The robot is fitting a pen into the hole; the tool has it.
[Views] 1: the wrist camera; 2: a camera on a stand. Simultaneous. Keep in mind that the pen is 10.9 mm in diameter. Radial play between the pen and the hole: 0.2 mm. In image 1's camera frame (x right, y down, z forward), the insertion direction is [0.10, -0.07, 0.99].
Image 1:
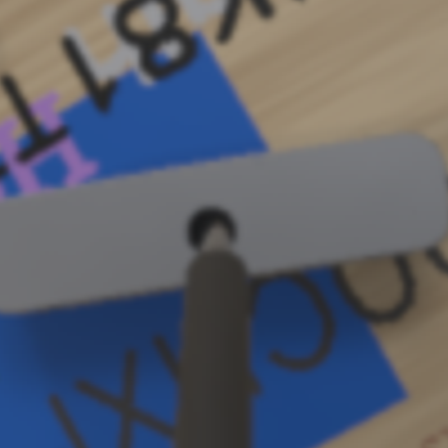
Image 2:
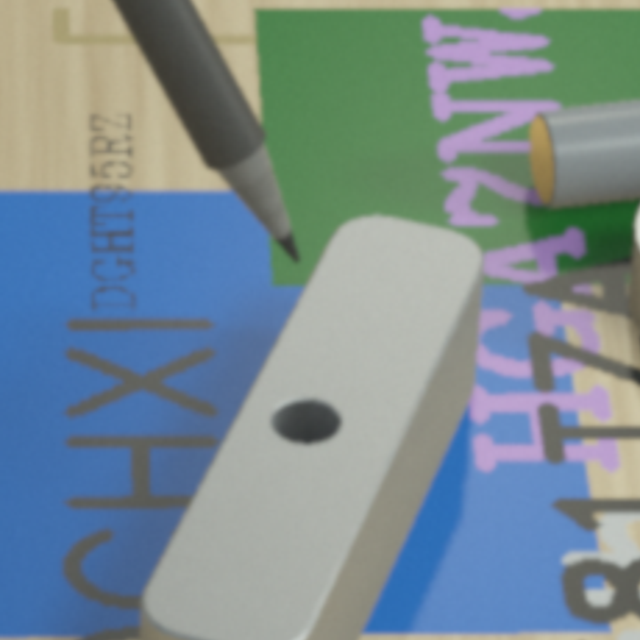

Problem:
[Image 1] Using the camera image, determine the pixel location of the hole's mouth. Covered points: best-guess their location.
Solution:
(211, 232)
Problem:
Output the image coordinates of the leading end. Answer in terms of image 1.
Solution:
(218, 222)
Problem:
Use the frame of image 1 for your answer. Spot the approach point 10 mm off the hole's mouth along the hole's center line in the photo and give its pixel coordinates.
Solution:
(206, 229)
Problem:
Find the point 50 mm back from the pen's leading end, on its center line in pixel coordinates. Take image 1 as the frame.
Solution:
(215, 363)
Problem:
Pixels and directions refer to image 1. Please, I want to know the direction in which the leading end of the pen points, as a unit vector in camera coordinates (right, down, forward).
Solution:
[0.00, -0.54, 0.84]
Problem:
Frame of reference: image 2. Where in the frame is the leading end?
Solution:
(297, 261)
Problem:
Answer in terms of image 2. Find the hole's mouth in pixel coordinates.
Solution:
(305, 420)
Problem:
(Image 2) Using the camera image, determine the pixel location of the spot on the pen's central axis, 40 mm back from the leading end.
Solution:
(183, 56)
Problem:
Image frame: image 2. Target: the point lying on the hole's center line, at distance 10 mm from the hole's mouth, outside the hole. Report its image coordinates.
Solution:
(307, 374)
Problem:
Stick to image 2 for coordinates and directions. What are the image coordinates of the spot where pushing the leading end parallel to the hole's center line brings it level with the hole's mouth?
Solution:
(290, 440)
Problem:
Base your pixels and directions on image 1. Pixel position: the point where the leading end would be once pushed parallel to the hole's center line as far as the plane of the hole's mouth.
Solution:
(235, 231)
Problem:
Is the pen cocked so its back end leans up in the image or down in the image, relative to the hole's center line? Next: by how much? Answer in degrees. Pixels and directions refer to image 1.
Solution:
Down, 29 degrees
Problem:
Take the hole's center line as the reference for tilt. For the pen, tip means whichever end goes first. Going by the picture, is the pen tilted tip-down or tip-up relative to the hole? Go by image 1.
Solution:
tip-up
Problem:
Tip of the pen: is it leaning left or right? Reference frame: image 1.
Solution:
Left.
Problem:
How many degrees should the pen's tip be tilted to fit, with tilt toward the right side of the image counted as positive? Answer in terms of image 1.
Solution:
5°
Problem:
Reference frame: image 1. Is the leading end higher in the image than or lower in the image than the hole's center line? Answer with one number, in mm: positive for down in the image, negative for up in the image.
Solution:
0
